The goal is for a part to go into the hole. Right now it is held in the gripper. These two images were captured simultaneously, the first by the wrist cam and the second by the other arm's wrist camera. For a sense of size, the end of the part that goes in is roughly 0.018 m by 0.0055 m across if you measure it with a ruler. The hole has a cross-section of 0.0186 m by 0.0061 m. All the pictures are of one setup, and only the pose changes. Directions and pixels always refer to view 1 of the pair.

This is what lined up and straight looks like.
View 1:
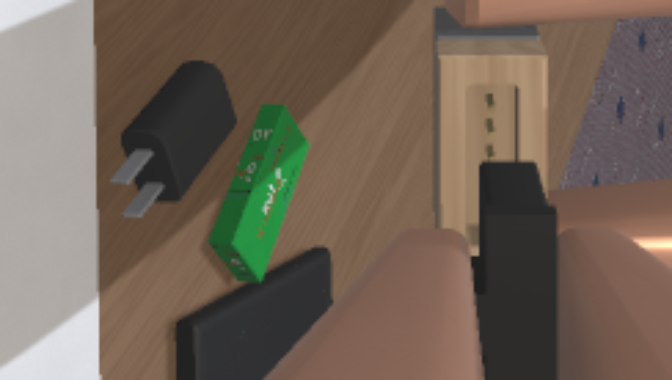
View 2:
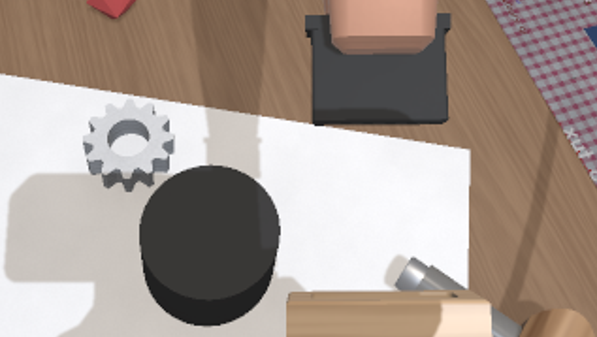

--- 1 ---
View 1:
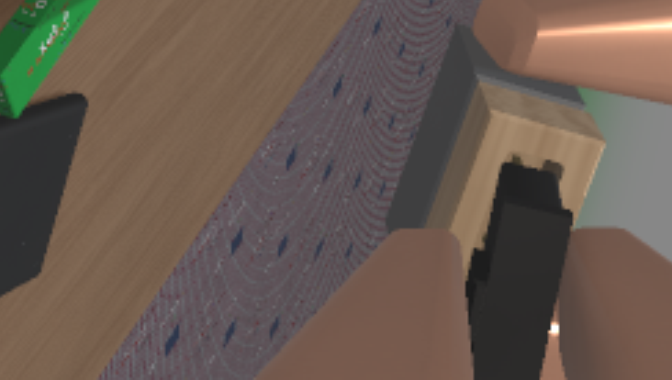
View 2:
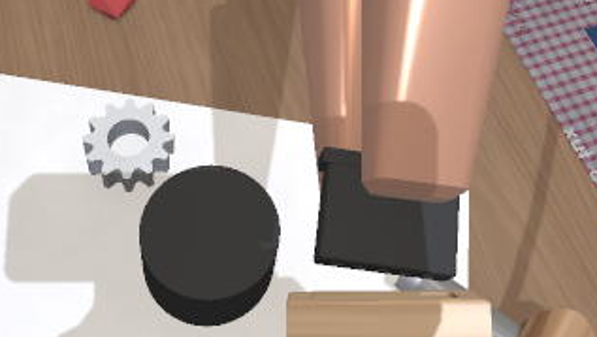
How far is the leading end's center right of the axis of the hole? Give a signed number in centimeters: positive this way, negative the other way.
-0.01

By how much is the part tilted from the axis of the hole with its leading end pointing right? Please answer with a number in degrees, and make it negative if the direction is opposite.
5.3

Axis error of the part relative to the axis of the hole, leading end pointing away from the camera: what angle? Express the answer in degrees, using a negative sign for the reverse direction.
12.9

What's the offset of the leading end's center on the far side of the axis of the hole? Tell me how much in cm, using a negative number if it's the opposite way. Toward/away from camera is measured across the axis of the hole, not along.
-0.02

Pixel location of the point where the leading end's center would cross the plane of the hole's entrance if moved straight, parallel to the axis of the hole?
(504, 240)

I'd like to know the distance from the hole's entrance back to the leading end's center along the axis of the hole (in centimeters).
0.31 cm

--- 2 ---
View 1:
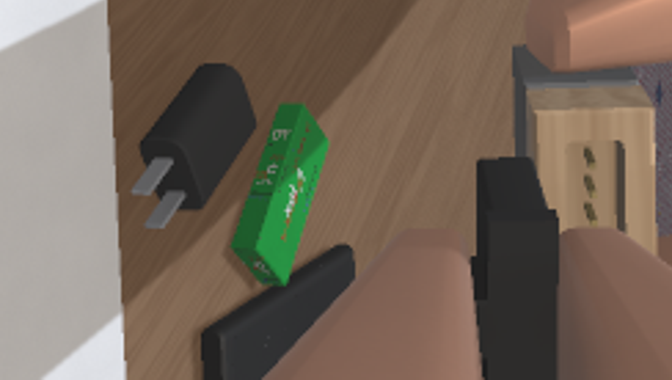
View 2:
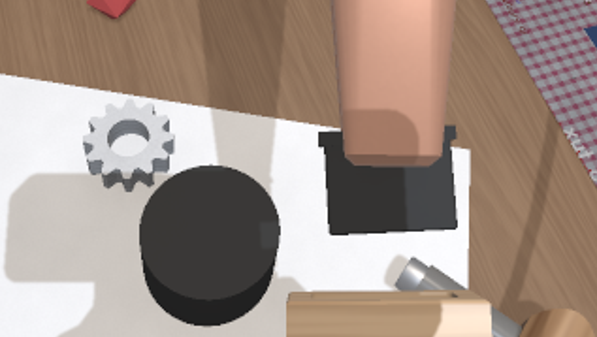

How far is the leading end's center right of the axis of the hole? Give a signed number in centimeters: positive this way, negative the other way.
-0.92

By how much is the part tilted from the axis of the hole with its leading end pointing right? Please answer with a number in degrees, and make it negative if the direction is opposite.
-0.6

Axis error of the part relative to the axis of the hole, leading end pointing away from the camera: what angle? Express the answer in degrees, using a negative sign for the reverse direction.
-2.5

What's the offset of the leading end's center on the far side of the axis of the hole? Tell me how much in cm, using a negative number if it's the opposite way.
-0.46

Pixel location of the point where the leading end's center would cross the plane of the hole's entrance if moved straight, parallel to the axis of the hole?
(497, 212)

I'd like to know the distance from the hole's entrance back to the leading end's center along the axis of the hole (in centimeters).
0.76 cm

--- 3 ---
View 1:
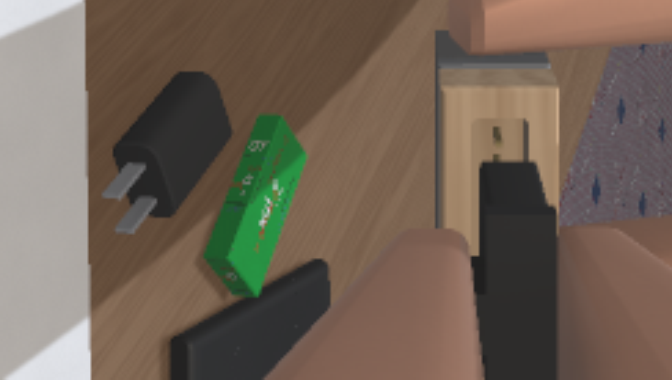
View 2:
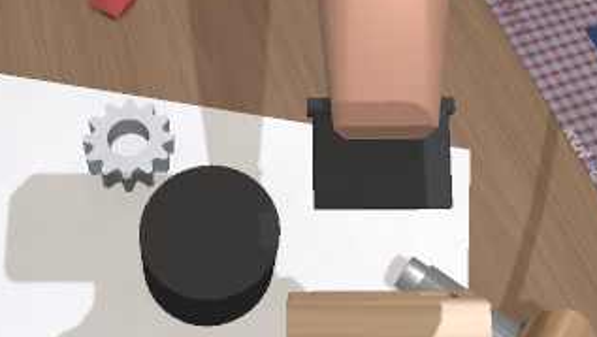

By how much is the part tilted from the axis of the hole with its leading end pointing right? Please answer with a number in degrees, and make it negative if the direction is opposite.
0.0

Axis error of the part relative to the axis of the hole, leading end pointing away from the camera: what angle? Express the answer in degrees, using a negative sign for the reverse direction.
0.0

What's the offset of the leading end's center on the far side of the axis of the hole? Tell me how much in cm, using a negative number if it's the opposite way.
0.00

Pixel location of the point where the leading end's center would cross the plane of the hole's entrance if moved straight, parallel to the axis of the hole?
(499, 206)

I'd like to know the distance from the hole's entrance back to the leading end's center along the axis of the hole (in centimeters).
1.08 cm

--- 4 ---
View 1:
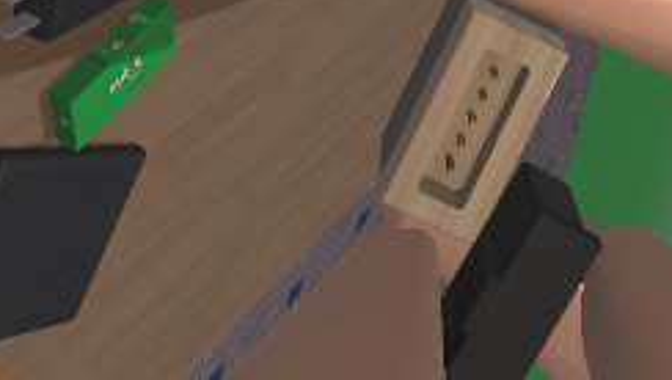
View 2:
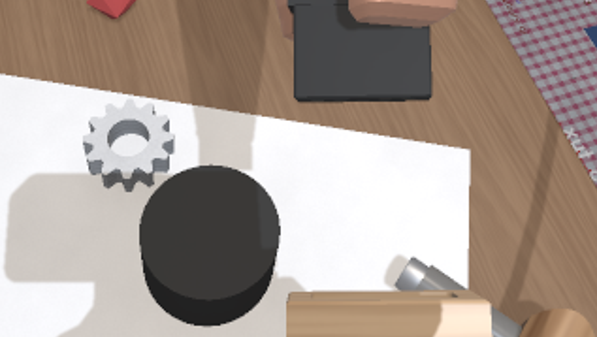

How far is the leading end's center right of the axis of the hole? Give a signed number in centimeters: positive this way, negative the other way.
0.07

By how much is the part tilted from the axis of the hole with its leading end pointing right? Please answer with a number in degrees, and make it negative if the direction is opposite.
-0.5

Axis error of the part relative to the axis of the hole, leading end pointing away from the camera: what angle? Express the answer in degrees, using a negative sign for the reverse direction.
-0.2

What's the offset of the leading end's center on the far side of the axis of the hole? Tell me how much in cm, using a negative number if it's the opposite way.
0.32

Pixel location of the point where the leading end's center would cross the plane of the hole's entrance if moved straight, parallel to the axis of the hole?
(484, 155)

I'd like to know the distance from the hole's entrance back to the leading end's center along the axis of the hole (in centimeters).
2.50 cm

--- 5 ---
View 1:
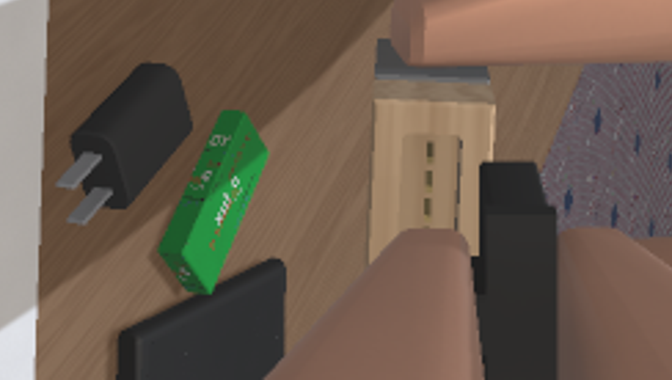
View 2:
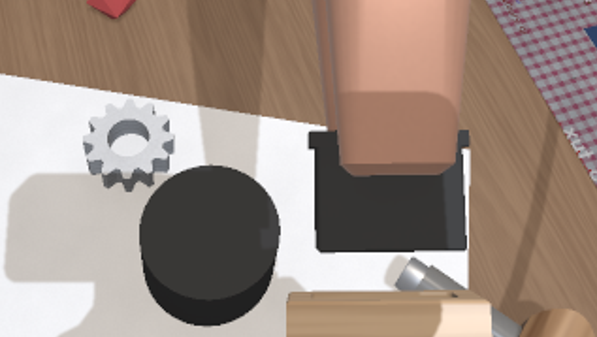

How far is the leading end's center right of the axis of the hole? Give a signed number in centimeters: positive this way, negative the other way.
0.75

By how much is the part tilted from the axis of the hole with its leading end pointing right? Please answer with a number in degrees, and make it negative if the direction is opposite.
0.0

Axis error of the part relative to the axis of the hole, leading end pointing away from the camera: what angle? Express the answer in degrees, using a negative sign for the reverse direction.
0.0

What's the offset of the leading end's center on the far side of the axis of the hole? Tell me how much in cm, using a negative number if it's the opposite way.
0.09

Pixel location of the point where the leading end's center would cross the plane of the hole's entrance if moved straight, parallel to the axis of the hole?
(503, 225)

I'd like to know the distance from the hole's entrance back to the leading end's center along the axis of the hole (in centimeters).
0.60 cm
